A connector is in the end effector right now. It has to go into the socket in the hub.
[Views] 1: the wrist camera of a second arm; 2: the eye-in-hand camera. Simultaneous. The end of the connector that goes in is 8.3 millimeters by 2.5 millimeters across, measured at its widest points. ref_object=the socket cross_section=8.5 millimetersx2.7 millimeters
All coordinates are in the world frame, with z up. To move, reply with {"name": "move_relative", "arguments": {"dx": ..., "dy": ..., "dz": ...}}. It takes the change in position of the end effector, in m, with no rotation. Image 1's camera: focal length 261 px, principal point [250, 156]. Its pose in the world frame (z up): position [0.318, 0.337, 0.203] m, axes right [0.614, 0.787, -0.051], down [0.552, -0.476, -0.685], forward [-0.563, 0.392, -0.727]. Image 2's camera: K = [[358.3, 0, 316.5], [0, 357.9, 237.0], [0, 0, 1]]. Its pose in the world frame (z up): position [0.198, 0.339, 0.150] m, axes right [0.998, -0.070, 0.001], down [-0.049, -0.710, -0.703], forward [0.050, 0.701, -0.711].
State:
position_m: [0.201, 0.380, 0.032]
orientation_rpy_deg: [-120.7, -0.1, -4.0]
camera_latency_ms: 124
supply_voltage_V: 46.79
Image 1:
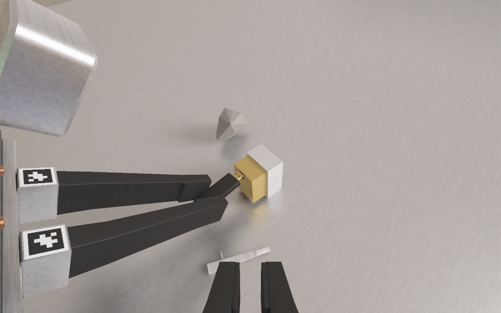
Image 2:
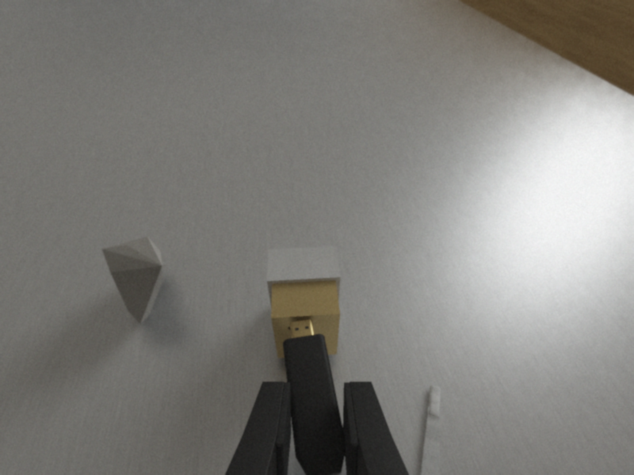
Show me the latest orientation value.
[-120.7, -0.1, -4.0]
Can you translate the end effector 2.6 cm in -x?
{"name": "move_relative", "arguments": {"dx": -0.026, "dy": 0.000, "dz": 0.000}}
